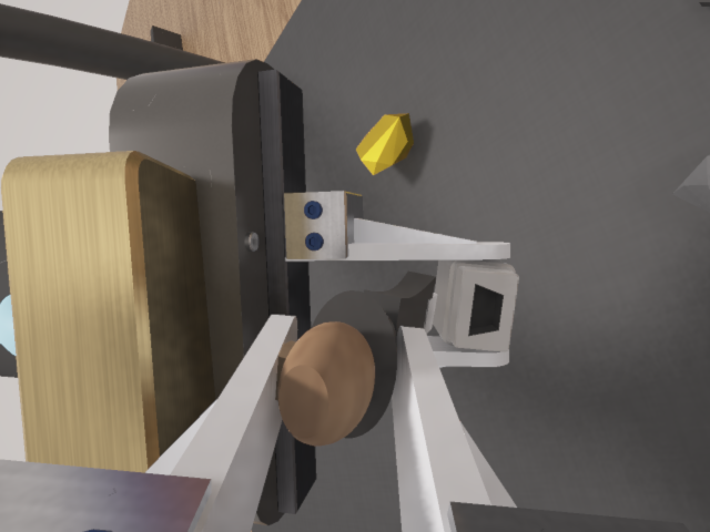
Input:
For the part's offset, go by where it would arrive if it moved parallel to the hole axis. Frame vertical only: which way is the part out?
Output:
Toward the top

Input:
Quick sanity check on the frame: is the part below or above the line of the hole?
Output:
Above

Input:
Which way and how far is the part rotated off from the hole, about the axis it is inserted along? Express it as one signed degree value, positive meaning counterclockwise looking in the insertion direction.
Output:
-3.0°

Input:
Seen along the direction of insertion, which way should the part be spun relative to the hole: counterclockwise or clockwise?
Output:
It should be spun counterclockwise.

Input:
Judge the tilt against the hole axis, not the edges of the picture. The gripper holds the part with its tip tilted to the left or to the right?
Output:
The tip is tilted to the right.

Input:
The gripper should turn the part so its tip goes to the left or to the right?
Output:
So the tip goes to the left.

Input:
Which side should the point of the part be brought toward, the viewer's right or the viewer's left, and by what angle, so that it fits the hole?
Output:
The viewer's left, 21.9°

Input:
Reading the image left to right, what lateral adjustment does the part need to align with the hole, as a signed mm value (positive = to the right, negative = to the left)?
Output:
+15.4 mm

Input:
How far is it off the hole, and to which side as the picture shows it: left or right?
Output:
15.4 mm to the left

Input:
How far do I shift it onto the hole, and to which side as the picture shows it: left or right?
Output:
15.4 mm to the right
